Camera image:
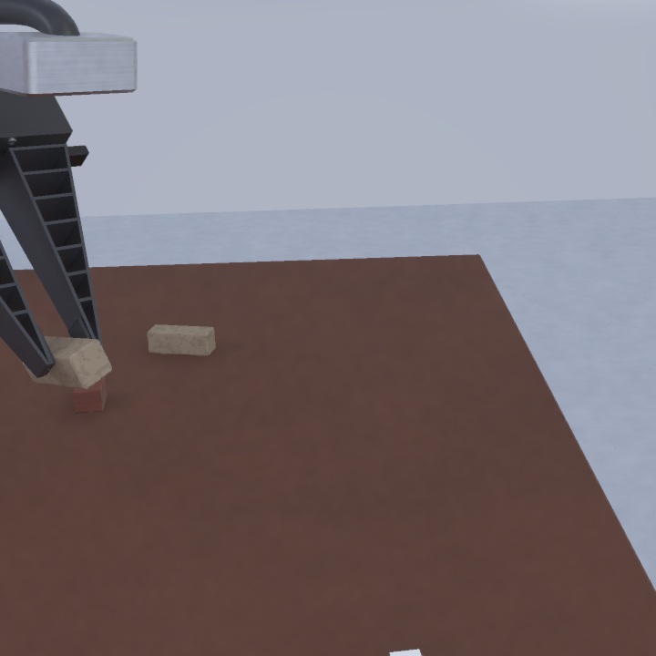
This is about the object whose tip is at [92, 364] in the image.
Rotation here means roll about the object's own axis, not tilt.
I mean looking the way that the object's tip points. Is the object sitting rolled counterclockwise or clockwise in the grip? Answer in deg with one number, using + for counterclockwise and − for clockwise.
-20
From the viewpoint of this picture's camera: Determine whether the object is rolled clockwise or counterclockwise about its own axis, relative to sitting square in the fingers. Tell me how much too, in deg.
20° counterclockwise
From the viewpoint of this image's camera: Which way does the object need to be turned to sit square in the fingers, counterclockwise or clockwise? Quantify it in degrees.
20° clockwise
